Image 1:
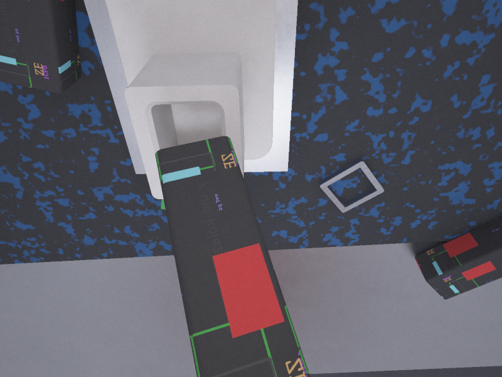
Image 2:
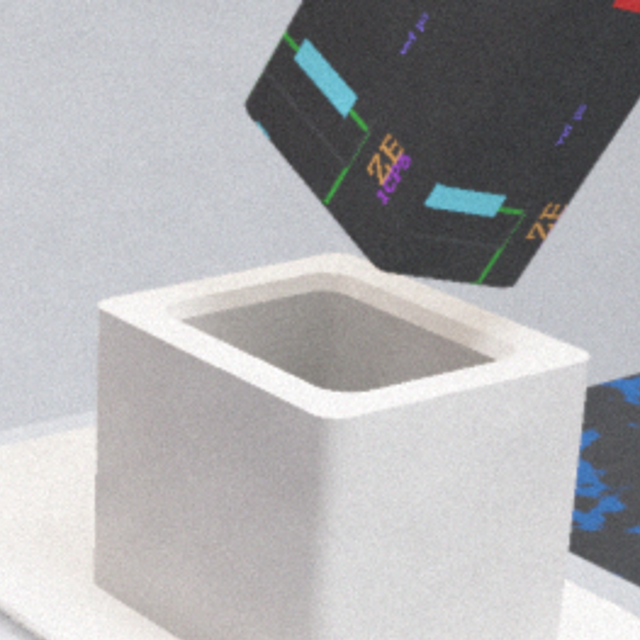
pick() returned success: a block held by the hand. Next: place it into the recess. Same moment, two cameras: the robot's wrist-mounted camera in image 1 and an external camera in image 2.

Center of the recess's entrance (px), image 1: (190, 149)
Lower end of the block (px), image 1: (198, 171)
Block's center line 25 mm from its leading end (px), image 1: (212, 227)
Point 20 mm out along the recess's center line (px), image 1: (183, 176)
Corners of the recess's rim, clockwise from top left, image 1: (148, 106), (218, 105), (225, 185), (166, 186)
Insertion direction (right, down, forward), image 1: [0.00, -0.62, 0.78]
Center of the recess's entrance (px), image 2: (336, 329)
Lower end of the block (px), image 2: (375, 198)
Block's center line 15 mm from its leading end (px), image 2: (432, 104)
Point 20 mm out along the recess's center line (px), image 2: (344, 186)
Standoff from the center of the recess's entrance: 17.4 mm
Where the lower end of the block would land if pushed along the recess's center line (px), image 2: (367, 321)
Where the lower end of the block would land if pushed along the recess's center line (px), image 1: (203, 148)

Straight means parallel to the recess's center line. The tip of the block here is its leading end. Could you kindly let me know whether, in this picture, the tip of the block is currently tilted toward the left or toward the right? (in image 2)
The tip is tilted toward the left.

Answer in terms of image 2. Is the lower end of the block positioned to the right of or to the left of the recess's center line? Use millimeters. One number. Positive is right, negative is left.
+4.2

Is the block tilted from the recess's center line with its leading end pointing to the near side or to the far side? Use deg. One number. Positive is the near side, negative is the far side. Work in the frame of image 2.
-7.6

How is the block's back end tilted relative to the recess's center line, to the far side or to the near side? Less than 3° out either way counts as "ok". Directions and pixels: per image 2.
Near side

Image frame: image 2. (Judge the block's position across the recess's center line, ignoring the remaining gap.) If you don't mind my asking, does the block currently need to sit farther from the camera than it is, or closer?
closer

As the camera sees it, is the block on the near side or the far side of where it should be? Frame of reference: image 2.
the far side
